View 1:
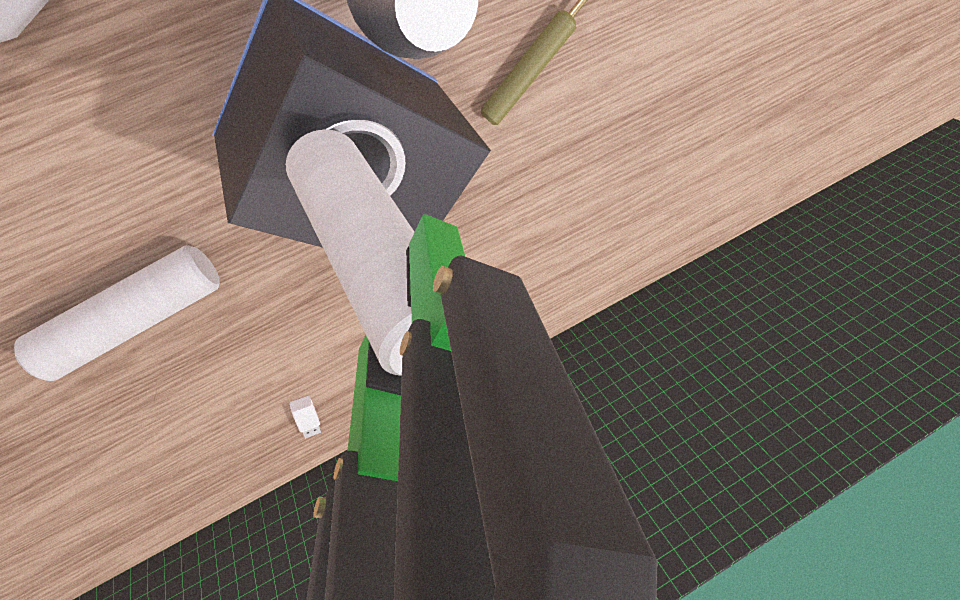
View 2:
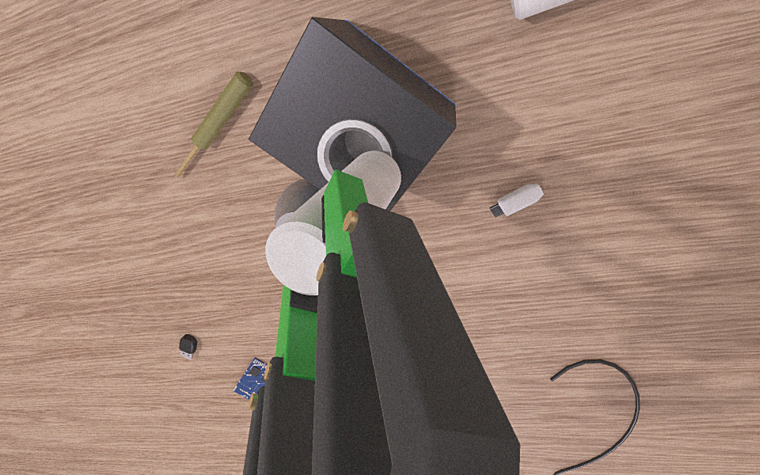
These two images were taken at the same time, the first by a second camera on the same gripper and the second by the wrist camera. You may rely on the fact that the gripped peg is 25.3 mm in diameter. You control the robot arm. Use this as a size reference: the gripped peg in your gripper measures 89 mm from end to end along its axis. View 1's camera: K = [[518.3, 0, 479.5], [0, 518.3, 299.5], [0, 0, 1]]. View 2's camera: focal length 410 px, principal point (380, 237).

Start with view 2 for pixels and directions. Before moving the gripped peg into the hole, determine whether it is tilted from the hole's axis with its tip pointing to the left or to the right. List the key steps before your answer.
Tip at (376, 175)
50 mm back along its center line: (343, 213)
If it were straight, that would be at (355, 216)
The difference has a component of 11.7 px to the left
At about 2.56 px/mm, that's 11.7 / 2.56 = 4.6 mm
Its back end leans asin(4.6 / 50) = 5° that way, so its tip points to the right
=> right

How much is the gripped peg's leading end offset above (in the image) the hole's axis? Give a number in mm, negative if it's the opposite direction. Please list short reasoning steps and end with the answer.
Tip at (376, 175), hole at (353, 158)
Gap along the axis ≈ 2.4 mm
Pushed straight in, it lands at (377, 173)
Its miss has a component of 14.1 px toward the bottom of the picture
Scale that way ≈ 1.97 px/mm
Offset = 14.1 / 1.97 = 7.2 mm
=> -7.2
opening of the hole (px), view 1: (356, 169)
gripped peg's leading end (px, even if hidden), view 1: (322, 161)
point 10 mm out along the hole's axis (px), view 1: (363, 184)
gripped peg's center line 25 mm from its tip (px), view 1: (345, 201)
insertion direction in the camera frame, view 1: [-0.39, -0.68, 0.62]
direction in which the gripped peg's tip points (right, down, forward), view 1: [-0.47, -0.67, 0.58]
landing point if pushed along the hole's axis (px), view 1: (320, 157)
